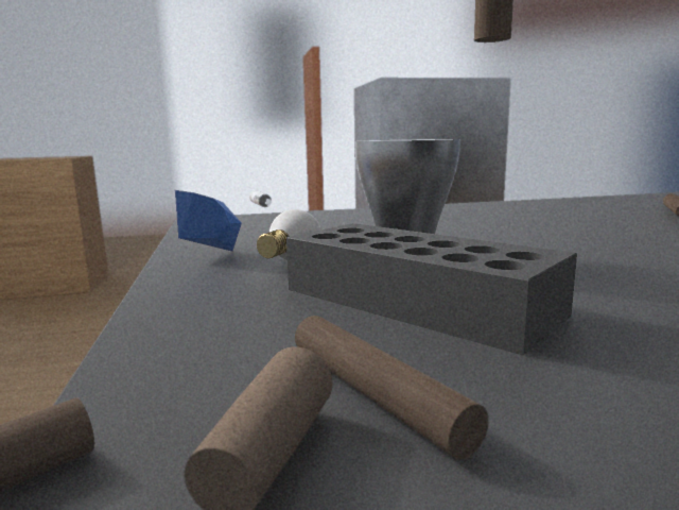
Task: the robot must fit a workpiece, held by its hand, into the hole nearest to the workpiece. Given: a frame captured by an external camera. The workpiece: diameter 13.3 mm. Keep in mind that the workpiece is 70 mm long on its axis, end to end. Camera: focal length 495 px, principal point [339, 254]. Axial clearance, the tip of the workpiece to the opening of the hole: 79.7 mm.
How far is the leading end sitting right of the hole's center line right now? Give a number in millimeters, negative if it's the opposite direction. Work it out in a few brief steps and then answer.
Leading end at [492, 39], hole at [481, 249]
Gap along the axis ≈ 79.7 mm
Pushed straight in, it lands at [482, 249]
Its miss has a component of 0.4 px right
Scale that way ≈ 2.55 px/mm
Offset = 0.4 / 2.55 = 0.2 mm
Answer: 0.2

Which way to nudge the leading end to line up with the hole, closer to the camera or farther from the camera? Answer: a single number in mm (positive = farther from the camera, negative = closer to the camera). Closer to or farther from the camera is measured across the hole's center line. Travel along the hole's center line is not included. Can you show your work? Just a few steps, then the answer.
Leading end at [492, 39], hole at [481, 249]
Gap along the axis ≈ 79.7 mm
Pushed straight in, it lands at [482, 249]
Its miss has a component of 0.1 px closer to the camera
Scale that way ≈ 0.54 px/mm
Offset = 0.1 / 0.54 = 0.2 mm
Answer: 0.2

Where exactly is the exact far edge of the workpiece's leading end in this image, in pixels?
[492, 42]

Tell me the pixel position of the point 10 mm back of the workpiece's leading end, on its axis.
[493, 10]

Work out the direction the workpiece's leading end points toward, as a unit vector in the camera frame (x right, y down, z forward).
[0.02, 0.97, 0.23]

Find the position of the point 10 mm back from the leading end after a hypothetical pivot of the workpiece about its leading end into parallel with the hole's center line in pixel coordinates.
[493, 10]
